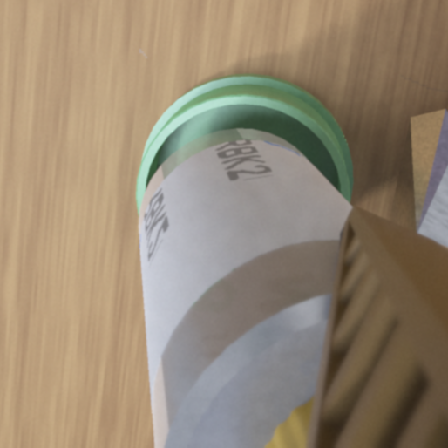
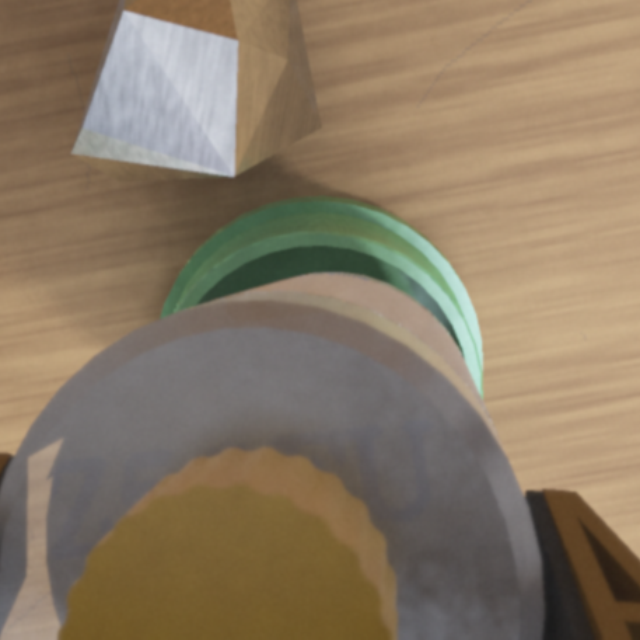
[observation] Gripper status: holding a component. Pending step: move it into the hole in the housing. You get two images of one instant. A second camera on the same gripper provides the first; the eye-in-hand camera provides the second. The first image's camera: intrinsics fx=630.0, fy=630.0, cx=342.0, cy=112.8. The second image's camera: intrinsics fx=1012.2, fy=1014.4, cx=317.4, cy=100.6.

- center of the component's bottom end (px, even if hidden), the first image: (234, 214)
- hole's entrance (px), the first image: (244, 198)
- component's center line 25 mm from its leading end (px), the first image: (254, 259)
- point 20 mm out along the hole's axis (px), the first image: (237, 232)
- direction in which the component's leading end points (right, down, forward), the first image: [-0.33, -0.23, 0.92]
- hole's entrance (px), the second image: (317, 394)
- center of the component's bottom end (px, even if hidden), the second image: (333, 415)
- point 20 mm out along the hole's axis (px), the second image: (316, 450)
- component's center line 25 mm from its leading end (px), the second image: (319, 448)
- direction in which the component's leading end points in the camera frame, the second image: [0.09, 0.14, 0.99]
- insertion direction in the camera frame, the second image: [0.01, -0.11, 0.99]
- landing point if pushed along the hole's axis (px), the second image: (333, 402)
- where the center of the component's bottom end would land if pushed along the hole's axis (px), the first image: (236, 206)

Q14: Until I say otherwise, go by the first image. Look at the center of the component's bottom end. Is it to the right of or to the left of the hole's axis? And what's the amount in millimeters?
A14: 2 mm left

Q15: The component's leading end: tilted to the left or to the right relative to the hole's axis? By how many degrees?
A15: 14 degrees left

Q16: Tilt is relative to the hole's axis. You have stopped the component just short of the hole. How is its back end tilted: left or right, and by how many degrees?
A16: Right, 14°

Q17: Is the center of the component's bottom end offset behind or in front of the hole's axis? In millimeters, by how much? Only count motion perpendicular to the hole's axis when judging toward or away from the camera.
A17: 2 mm behind

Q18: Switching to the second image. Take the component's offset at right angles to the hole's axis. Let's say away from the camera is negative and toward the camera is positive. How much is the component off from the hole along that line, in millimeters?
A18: -1 mm
